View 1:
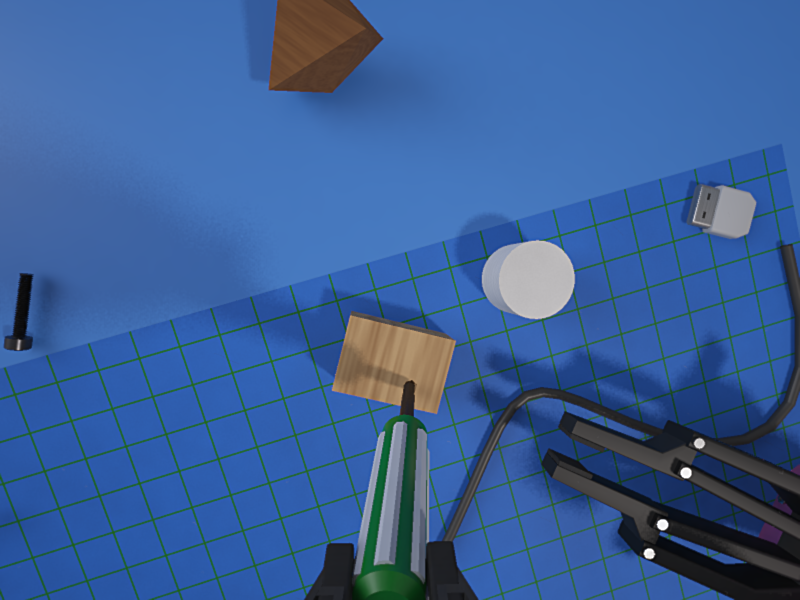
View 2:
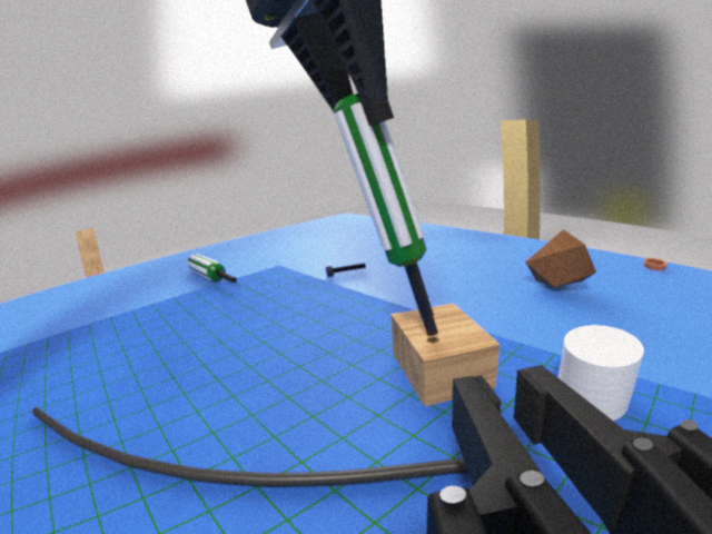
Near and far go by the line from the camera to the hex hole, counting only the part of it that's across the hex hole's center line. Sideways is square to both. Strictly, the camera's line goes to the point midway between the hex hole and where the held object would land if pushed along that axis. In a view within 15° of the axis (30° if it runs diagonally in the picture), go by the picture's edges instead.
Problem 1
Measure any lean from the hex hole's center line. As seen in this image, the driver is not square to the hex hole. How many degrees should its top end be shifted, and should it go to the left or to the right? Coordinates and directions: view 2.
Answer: 15 degrees, to the right

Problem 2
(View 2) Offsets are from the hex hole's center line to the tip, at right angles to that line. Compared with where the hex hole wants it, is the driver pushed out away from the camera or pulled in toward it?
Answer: Pushed out

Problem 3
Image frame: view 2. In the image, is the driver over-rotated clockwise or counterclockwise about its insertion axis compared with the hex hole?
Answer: counterclockwise

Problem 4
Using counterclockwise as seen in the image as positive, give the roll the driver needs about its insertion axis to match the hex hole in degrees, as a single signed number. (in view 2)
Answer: -15

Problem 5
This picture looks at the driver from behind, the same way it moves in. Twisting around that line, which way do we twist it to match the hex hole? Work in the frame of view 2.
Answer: Clockwise.
